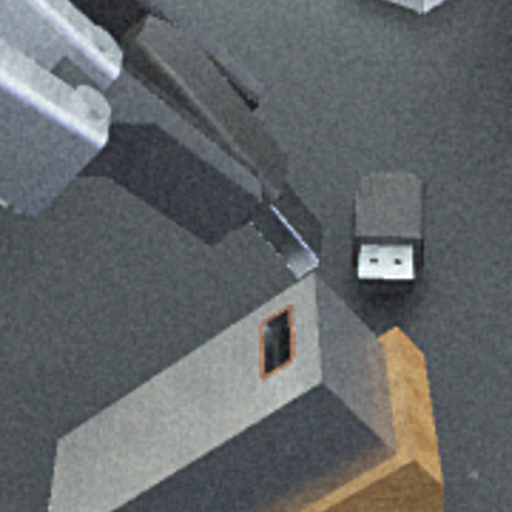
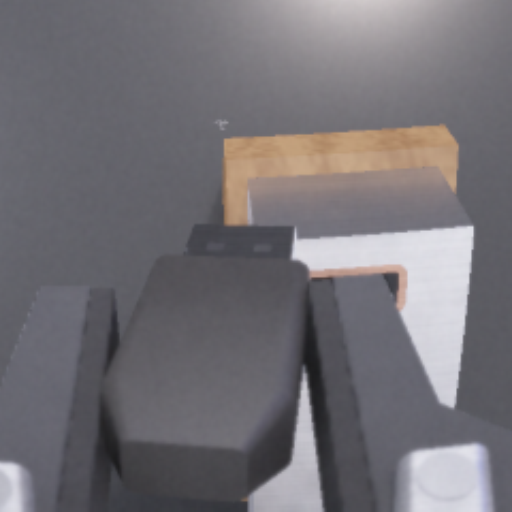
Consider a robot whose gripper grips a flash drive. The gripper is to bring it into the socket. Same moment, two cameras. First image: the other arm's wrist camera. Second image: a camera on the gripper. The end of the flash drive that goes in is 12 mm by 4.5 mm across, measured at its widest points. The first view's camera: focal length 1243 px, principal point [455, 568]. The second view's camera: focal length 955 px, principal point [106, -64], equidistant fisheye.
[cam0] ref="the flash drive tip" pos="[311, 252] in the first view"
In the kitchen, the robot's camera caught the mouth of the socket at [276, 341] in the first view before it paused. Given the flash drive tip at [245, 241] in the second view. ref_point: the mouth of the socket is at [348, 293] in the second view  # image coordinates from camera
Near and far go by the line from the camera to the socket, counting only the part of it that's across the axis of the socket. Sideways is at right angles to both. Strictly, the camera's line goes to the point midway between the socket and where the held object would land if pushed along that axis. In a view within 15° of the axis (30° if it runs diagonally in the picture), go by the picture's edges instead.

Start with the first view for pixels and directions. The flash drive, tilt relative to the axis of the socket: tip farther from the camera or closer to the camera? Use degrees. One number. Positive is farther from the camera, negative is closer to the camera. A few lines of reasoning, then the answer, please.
If it were straight, the flash drive would be seen about 62° from end-on
It's seen about 71° from end-on
Its tail end leans 71 - 62 = 9° farther from the camera, so its tip points closer to the camera
=> -9
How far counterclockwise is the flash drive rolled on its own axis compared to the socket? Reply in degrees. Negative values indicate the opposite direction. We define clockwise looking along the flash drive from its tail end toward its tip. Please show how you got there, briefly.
Across its tip, its midline runs from [300, 260] to [322, 245]
Matched to the socket, that would run from [300, 260] to [322, 245]
So it's rolled about 0°
=> 0
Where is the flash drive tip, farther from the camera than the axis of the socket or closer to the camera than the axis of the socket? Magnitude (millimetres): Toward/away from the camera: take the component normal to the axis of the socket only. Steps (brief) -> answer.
The first view: tip at [311, 252], socket at [276, 341]
The second view: tip at [245, 241], socket at [348, 293]
Let g be the gap along the axis, d the offset away from the first view's camera, and s the offset to the right in the first view
s ≈ 13.8 mm
In the first view it looks 5.6 mm out along the axis: 0.87 g + 0.49 d - 0.02 s = 5.6
In the second view it looks -9.8 mm across the axis (right is positive): -0.99 d - 0.16 s = -9.8
Solving: g = 2.4 mm, d = 7.7 mm
=> Farther, 7.7 mm
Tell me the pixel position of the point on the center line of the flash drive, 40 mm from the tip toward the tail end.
[133, 40]
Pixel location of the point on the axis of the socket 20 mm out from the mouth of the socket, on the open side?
[188, 257]
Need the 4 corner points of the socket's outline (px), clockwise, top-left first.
[263, 324], [288, 308], [291, 359], [264, 376]
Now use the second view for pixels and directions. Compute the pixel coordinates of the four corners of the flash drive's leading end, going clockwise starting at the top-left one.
[193, 222], [296, 225], [296, 259], [195, 256]
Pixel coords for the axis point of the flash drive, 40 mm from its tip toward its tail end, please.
[185, 466]
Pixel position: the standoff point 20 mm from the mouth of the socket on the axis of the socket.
[373, 387]
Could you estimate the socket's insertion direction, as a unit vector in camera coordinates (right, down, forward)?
[0.09, -0.16, 0.98]
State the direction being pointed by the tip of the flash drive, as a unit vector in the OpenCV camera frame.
[0.25, -0.17, 0.95]
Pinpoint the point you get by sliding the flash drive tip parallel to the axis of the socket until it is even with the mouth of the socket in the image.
[244, 232]
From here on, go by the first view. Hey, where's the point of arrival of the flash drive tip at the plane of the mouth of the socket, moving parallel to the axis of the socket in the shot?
[320, 262]
